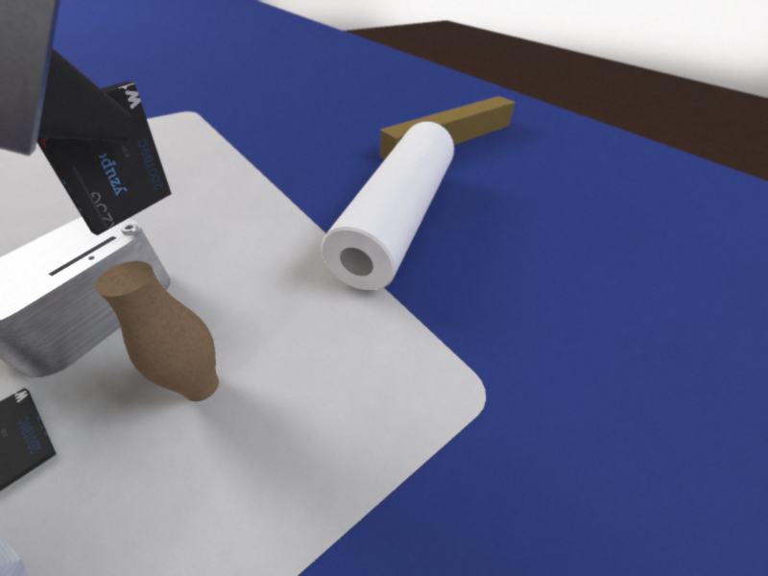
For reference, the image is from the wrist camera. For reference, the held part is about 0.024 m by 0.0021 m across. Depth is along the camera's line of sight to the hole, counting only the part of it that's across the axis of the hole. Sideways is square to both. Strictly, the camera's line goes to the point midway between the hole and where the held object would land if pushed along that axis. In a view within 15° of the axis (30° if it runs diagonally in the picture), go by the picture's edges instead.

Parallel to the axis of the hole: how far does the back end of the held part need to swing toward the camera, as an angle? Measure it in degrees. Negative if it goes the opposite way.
-9

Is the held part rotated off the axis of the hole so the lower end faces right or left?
Left

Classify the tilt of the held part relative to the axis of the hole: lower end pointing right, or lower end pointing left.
Left

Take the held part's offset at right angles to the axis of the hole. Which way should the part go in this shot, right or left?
It should go left.

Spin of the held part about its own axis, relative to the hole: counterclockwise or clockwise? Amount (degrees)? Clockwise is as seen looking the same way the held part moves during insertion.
0°

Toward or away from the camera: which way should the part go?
Away from the camera

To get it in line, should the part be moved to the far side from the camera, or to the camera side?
To the far side from the camera, 36.9 mm.

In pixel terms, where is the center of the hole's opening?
[84, 254]

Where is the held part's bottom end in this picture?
[134, 212]

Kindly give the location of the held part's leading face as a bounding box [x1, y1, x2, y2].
[91, 191, 172, 236]

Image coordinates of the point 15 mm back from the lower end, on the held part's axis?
[113, 165]

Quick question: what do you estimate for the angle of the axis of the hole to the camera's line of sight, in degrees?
59°

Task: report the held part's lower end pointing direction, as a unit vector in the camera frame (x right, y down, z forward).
[-0.18, 0.63, 0.75]

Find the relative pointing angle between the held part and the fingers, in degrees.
50°

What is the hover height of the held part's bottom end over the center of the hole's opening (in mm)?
28.6 mm

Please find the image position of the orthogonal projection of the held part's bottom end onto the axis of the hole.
[30, 185]

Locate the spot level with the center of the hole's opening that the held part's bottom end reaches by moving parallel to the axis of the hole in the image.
[175, 282]

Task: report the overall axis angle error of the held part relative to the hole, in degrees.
10°
